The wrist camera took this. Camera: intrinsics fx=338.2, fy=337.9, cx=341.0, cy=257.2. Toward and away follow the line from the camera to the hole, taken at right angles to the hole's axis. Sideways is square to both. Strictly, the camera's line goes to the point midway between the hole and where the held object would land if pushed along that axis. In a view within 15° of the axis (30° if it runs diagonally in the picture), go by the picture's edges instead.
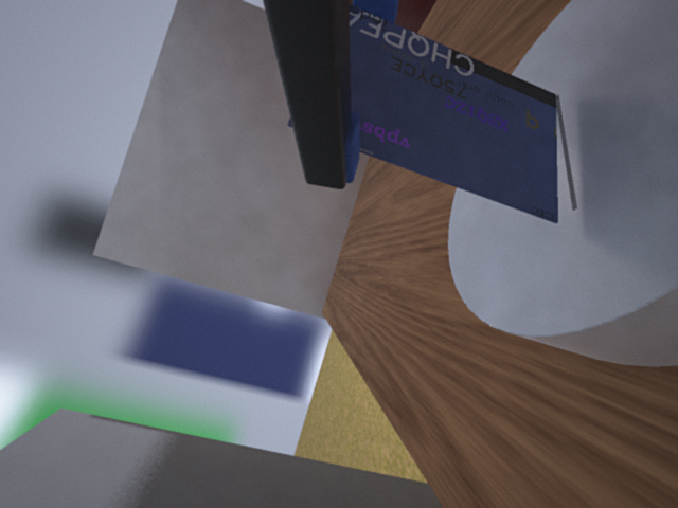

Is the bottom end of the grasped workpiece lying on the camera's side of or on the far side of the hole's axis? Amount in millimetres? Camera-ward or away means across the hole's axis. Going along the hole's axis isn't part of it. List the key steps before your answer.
Tip at (556, 154), hole at (565, 146)
Gap along the axis ≈ 4.6 mm
Pushed straight in, it lands at (567, 158)
Its miss has a component of 9.3 px towards the camera
Scale that way ≈ 1.78 px/mm
Offset = 9.3 / 1.78 = 5.2 mm
So: 5.2 mm to the camera's side
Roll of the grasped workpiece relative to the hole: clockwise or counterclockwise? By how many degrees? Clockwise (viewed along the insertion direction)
6° clockwise
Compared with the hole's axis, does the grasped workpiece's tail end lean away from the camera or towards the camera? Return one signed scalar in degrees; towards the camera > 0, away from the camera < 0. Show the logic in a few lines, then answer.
If it were straight, the grasped workpiece would be seen about 57° from end-on
It's seen about 57° from end-on
Its tail end leans 57 - 57 = 0°
So: 0
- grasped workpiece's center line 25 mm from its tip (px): (492, 127)
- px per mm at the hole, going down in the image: 3.3
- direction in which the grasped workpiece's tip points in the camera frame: [0.94, 0.29, 0.16]
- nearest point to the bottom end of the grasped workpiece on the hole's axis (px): (553, 142)
